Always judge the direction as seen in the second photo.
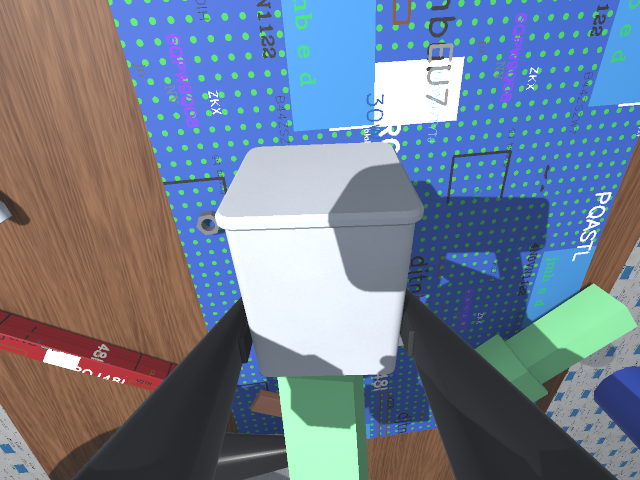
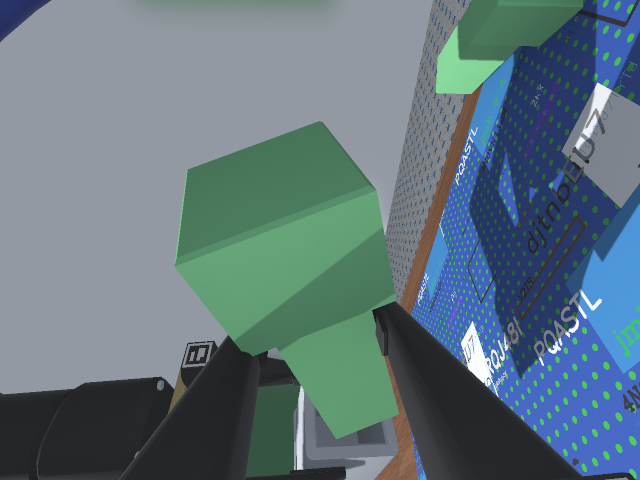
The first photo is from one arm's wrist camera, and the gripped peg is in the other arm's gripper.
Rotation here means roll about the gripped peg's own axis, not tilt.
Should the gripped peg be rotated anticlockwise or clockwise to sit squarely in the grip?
Clockwise
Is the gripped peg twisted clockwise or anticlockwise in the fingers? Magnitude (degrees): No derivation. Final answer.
11 deg anticlockwise
